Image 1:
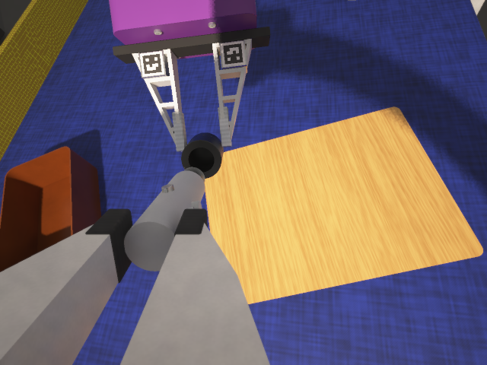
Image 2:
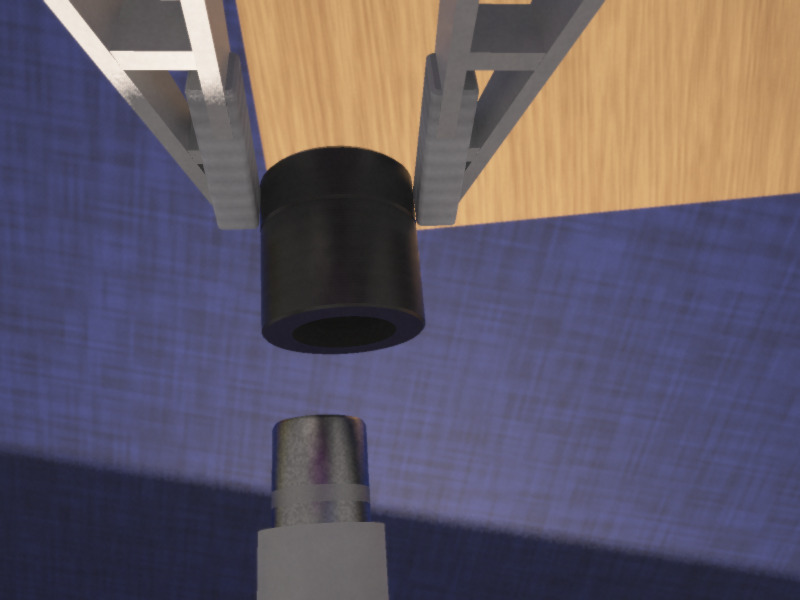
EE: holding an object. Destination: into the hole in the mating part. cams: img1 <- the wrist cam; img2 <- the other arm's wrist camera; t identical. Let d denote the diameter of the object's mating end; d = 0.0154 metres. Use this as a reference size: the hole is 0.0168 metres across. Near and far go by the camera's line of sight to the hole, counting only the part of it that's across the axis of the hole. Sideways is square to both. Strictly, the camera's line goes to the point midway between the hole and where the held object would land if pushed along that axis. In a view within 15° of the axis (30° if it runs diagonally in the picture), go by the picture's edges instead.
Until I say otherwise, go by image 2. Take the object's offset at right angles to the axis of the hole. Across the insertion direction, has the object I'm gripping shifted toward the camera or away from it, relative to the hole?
It has shifted away from the camera.

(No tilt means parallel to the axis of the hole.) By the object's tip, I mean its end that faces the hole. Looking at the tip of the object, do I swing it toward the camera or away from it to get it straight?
Toward

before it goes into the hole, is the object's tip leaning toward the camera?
no

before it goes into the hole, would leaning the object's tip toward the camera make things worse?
no

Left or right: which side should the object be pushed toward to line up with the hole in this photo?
right

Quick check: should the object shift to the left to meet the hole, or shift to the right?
It should shift to the right.

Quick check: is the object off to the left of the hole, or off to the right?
It's off to the left.
